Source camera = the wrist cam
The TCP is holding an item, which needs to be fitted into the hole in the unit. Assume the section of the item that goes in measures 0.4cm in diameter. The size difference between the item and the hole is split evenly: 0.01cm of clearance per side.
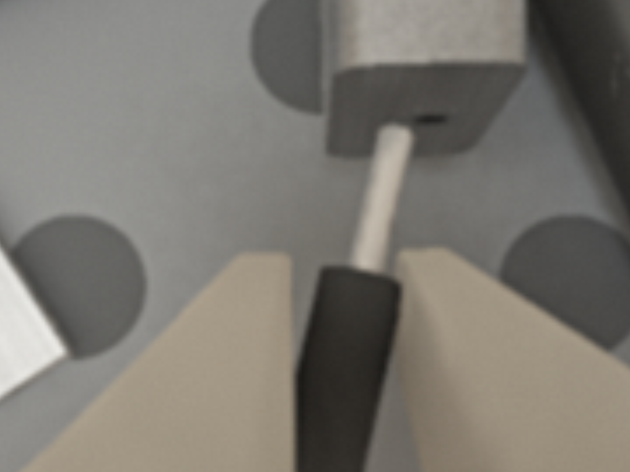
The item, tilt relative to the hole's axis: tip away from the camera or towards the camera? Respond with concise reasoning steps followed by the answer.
If it were straight, the item would be seen about 75° from end-on
It's seen about 68° from end-on
Its tail end leans 75 - 68 = 7° towards the camera, so its tip points away from the camera
Answer: Away

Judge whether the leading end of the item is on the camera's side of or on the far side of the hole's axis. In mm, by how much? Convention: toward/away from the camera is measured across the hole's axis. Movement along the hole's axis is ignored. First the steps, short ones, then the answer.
Tip at (398, 129), hole at (430, 119)
Gap along the axis ≈ 3.3 mm
Pushed straight in, it lands at (397, 101)
Its miss has a component of 20.4 px towards the camera
Scale that way ≈ 2.46 px/mm
Offset = 20.4 / 2.46 = 8.3 mm
Answer: Camera's side, 8.3 mm

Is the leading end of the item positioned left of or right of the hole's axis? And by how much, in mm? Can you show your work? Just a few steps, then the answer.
Tip at (398, 129), hole at (430, 119)
Gap along the axis ≈ 3.3 mm
Pushed straight in, it lands at (397, 101)
Its miss has a component of 32.2 px left
Scale that way ≈ 8.53 px/mm
Offset = 32.2 / 8.53 = 3.8 mm
Answer: Left, 3.8 mm
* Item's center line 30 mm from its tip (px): (338, 383)
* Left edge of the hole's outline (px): (412, 120)
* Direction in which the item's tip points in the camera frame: [0.24, -0.96, 0.15]
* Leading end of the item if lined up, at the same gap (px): (431, 146)
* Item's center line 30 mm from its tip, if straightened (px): (406, 392)
